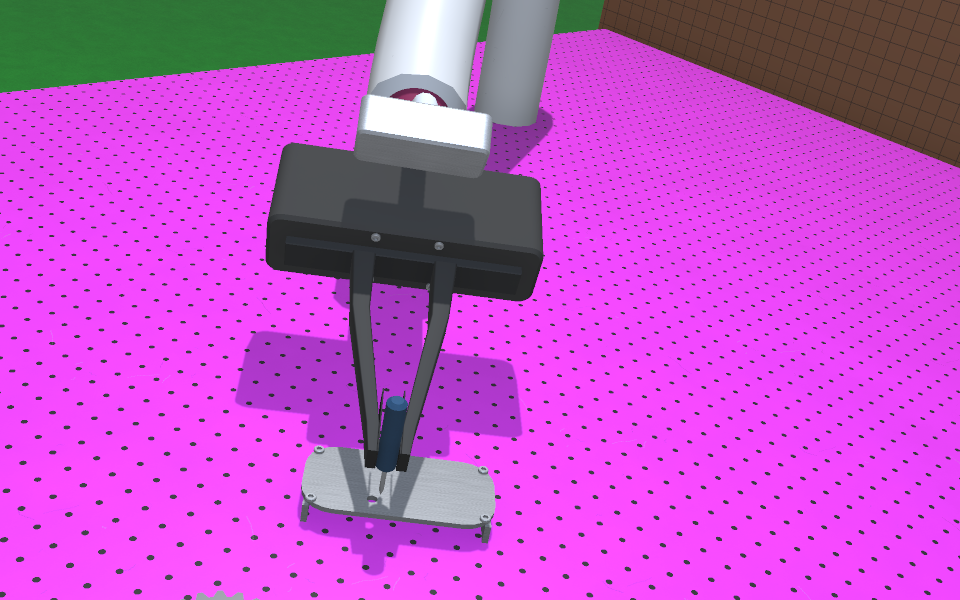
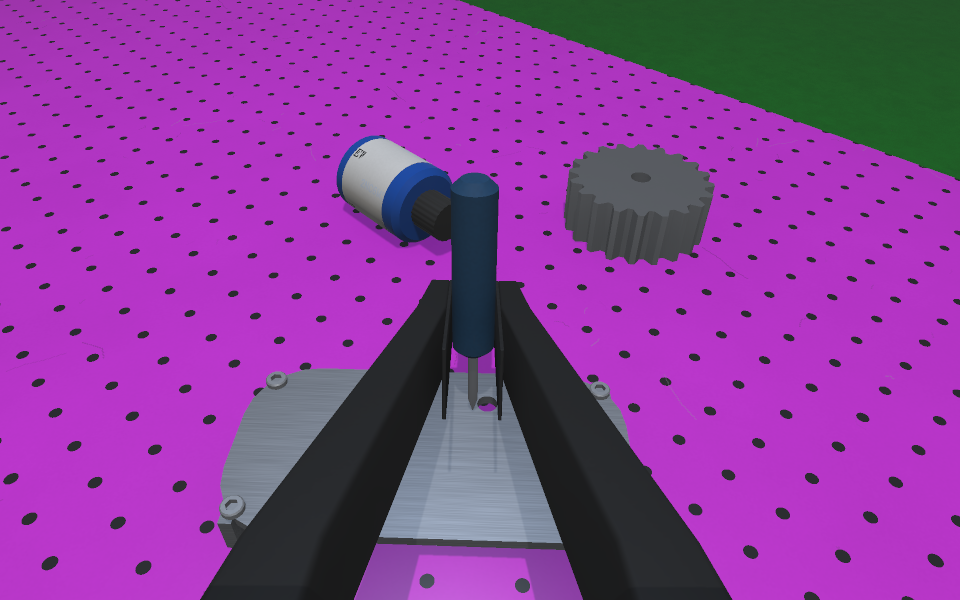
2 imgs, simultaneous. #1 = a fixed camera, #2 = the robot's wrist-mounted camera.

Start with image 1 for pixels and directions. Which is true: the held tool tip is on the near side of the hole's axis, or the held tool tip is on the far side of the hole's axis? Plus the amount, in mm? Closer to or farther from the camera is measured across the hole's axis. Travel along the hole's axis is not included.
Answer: 3.1 mm to the far side
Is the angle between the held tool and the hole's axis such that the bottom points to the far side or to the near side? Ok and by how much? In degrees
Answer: 8° to the far side
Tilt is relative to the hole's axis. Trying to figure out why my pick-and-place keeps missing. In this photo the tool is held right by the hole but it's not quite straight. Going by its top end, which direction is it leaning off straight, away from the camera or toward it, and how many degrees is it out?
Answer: Toward the camera, 8°
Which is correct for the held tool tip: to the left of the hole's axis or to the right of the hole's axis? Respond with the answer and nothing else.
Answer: Right
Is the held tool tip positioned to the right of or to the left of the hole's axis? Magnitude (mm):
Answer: 3.5 mm right
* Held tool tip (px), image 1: x=380, y=494
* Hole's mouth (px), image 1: x=372, y=499
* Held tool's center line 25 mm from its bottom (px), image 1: x=387, y=457
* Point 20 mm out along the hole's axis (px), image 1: x=377, y=466
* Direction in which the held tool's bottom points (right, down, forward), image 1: [-0.18, 0.79, 0.58]
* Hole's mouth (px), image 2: x=487, y=403
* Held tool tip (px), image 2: x=472, y=409
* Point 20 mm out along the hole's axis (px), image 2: x=489, y=347
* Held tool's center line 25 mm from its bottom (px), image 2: x=473, y=327
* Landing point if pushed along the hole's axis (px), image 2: x=472, y=412
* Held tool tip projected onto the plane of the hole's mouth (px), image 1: x=380, y=496
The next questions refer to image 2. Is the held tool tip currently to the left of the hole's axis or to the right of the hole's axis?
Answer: Left
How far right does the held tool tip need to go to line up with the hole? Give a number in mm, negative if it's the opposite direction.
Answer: 3.6
